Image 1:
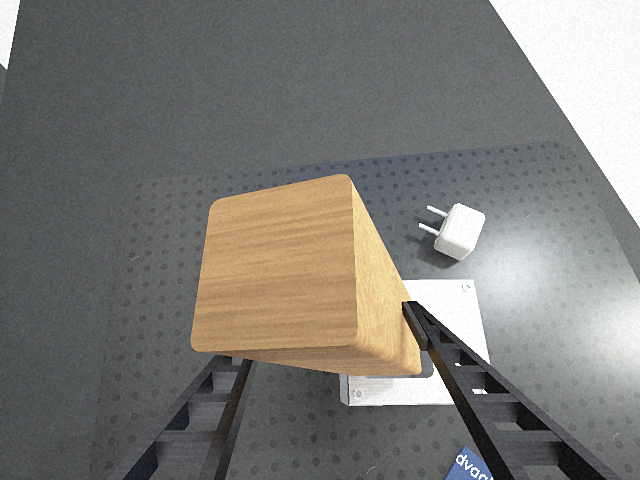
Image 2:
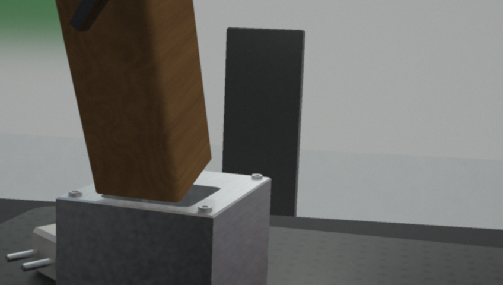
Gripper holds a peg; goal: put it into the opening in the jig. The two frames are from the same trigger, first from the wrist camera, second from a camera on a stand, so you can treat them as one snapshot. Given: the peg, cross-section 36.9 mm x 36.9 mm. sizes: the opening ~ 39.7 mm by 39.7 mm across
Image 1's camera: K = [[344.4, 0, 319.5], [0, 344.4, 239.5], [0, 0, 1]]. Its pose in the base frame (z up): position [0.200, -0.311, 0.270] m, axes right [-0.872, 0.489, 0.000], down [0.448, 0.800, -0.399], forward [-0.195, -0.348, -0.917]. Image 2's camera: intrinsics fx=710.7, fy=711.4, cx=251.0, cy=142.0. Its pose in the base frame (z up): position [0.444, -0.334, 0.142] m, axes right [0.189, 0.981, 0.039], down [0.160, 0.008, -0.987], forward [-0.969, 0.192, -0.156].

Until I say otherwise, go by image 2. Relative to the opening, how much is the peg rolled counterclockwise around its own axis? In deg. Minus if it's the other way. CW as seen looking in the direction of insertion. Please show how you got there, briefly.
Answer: Across its leading end, its midline runs from [115, 169] to [197, 178]
Matched to the opening, that would run from [114, 170] to [197, 177]
So it's rolled about 1° clockwise
=> -1
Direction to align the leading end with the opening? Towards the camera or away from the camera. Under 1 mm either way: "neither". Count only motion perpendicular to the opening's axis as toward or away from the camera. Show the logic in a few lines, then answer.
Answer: Image 2: leading end at [155, 173], opening at [163, 192]
Image 1: leading end at [381, 337], opening at [394, 339]
Let g be the gap along the axis, d the offset away from image 2's camera, and s the offset to the right in image 2
s ≈ -3.3 mm
In image 2 it looks 7.3 mm out along the axis: 0.97 g + 0.23 d = 7.3
In image 1 it looks -4.8 mm out along the axis: 0.24 g + 0.97 d - 0.11 s = -4.8
Solving: g = 9.3 mm, d = -7.6 mm
=> Away
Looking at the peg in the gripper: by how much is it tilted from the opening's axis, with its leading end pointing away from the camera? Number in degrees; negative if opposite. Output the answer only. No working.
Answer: +18
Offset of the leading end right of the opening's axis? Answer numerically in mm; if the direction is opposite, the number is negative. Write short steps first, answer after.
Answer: Leading end at [155, 173], opening at [163, 192]
Gap along the axis ≈ 9.3 mm
Pushed straight in, it lands at [155, 196]
Its miss has a component of 8.0 px left
Scale that way ≈ 2.44 px/mm
Offset = 8.0 / 2.44 = 3.3 mm
=> -3.3
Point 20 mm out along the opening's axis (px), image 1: [401, 334]
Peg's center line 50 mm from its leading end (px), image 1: [358, 321]
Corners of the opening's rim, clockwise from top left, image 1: [356, 304], [425, 303], [435, 377], [360, 378]
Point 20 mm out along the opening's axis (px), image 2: [164, 145]
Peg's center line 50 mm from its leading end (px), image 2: [136, 58]
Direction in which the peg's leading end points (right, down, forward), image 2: [0.08, 0.88, 0.47]
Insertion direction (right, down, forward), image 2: [-0.04, 0.99, 0.16]
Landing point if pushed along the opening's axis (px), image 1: [379, 340]
